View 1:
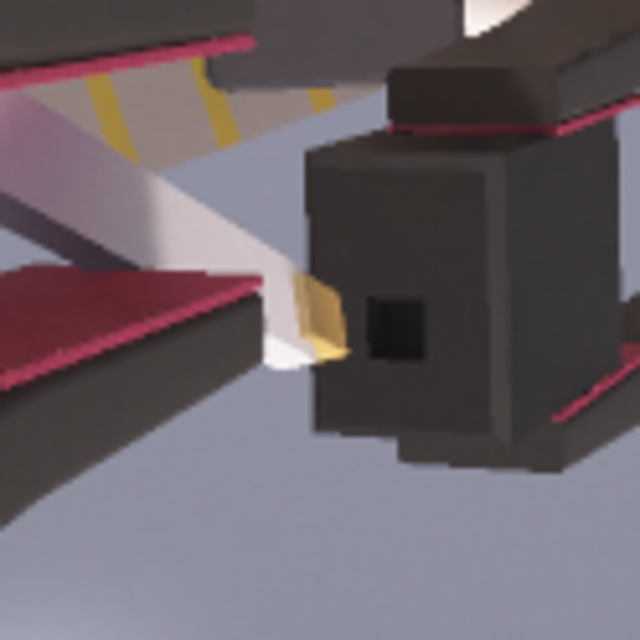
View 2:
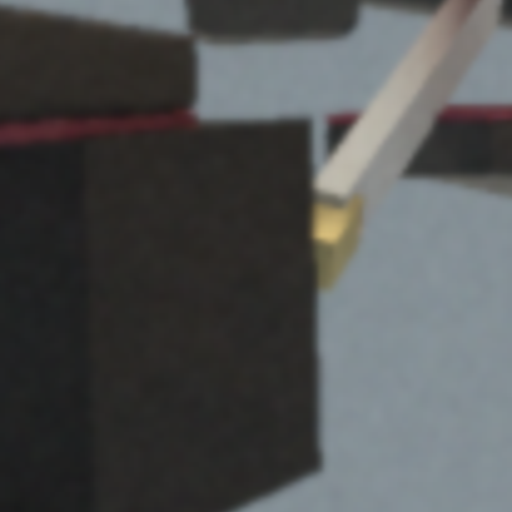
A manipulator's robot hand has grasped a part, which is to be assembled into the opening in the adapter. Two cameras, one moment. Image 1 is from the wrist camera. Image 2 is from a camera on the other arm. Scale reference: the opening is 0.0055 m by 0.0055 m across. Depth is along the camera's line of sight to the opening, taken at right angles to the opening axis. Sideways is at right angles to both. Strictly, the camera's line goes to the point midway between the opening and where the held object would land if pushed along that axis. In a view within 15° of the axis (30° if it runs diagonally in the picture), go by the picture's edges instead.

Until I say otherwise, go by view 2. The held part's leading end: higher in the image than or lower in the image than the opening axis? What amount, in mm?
3.2 mm higher

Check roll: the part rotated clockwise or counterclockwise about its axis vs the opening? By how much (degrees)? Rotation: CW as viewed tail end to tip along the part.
17 degrees counterclockwise

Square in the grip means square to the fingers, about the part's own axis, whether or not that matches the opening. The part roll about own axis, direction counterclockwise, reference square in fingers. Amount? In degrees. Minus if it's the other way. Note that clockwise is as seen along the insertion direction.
16

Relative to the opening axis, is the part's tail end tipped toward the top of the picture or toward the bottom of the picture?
Up

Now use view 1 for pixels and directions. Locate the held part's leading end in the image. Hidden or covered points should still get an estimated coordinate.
(315, 331)

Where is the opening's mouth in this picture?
(396, 329)

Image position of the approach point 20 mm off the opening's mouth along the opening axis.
(302, 377)

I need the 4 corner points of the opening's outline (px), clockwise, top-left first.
(366, 297), (425, 299), (426, 362), (368, 359)

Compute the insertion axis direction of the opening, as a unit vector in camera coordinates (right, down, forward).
[0.38, 0.00, 0.93]

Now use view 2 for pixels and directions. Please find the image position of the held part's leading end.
(302, 259)

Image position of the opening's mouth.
(213, 326)

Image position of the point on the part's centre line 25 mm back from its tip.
(392, 129)

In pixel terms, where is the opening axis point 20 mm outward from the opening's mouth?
(317, 296)

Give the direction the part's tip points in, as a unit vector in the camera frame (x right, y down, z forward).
[-0.31, 0.39, -0.87]

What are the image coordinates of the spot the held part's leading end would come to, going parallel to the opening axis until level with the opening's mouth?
(209, 282)

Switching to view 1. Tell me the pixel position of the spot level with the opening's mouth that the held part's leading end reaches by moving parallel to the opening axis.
(398, 293)
